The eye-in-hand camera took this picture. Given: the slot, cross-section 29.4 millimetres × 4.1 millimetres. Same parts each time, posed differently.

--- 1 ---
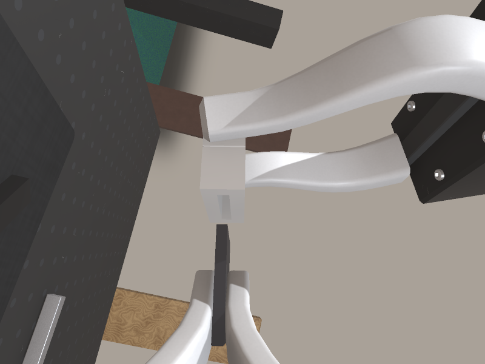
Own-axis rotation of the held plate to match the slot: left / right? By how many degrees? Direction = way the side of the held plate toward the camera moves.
0.0°

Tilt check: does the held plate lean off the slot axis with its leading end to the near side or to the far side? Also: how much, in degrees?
0.0°

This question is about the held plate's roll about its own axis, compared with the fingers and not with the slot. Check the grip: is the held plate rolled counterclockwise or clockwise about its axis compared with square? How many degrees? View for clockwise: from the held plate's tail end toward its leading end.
0.0°
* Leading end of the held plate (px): [224, 234]
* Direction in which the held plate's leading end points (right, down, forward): [0.02, -0.92, 0.38]
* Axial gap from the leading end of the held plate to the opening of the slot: 10.0 mm

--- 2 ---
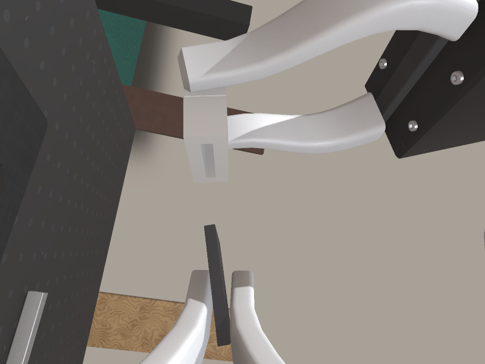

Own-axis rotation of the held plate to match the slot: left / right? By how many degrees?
Right, 1.9°

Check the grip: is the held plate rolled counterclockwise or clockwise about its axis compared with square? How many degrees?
0.0°
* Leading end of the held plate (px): [212, 235]
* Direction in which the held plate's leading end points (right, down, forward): [-0.15, -0.92, 0.37]
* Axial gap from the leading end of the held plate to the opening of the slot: 26.7 mm

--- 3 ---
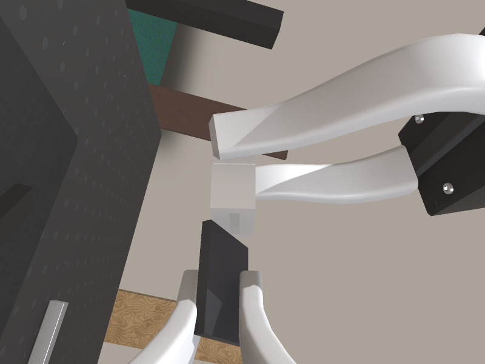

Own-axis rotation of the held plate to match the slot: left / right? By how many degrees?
Right, 26.8°

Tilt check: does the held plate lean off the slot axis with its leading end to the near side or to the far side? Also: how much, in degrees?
Far side, 9.6°

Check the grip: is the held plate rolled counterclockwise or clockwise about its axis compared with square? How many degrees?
Counterclockwise, 26.9°
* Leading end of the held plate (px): [227, 235]
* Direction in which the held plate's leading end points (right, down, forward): [0.01, -0.85, 0.53]
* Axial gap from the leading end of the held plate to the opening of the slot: 3.6 mm

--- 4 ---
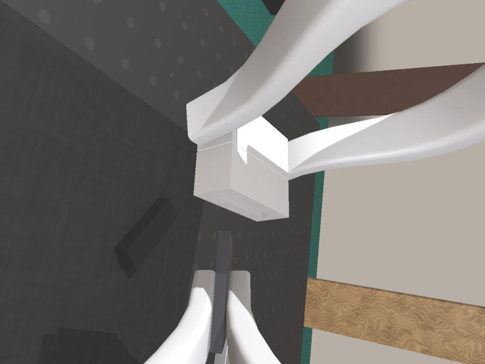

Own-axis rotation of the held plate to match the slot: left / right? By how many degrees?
Left, 33.5°

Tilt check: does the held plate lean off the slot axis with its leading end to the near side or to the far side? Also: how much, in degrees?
Near side, 4.7°

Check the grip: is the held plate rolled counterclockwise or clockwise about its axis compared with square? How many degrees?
Counterclockwise, 0.1°
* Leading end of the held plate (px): [226, 235]
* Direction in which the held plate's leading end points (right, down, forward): [0.06, -0.96, 0.26]
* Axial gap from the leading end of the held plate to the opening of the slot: 9.4 mm

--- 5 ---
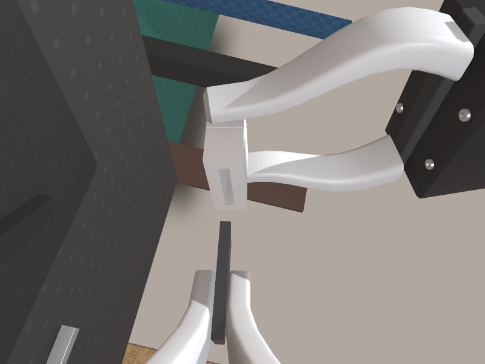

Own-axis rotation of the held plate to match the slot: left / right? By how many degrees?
Left, 4.6°

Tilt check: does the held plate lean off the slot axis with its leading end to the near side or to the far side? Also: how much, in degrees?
Near side, 4.5°

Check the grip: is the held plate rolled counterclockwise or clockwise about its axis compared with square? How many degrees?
Clockwise, 1.4°
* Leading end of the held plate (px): [226, 234]
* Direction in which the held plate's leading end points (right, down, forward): [0.05, -0.89, 0.46]
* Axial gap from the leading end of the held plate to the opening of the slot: 22.5 mm

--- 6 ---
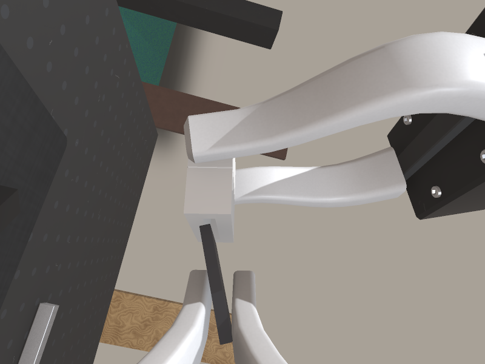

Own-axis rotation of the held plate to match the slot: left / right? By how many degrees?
0.0°

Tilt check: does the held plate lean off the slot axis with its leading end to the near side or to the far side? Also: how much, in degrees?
Far side, 1.8°

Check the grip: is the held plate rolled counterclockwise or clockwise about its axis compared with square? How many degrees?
Counterclockwise, 0.1°
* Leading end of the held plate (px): [208, 235]
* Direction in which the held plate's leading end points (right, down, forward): [-0.21, -0.90, 0.38]
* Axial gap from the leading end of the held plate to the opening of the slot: 1.4 mm
